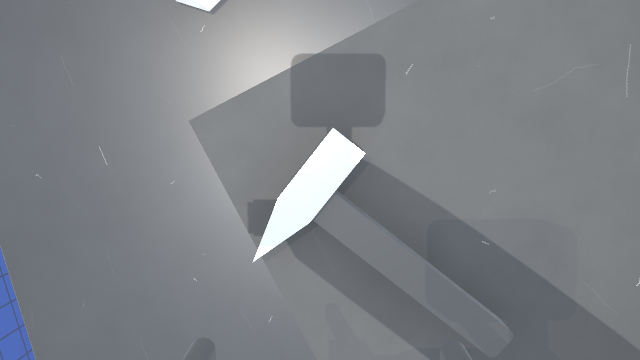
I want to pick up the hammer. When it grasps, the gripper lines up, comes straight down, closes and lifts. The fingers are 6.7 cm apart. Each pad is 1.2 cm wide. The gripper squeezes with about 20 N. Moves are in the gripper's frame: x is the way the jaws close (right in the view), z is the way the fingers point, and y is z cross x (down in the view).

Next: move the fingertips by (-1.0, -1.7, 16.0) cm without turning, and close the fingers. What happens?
It's held firmly, and lifts cleanly.

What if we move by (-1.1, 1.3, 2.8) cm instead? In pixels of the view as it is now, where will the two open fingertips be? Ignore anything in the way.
(208, 346) and (387, 348)

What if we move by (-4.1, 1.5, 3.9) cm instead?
(143, 336) and (309, 338)

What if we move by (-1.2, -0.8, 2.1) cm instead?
(199, 299) and (390, 300)

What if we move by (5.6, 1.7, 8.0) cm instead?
(372, 299) and (508, 300)

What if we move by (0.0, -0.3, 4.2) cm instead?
(244, 291) and (410, 292)

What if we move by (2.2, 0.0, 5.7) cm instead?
(300, 284) and (453, 285)
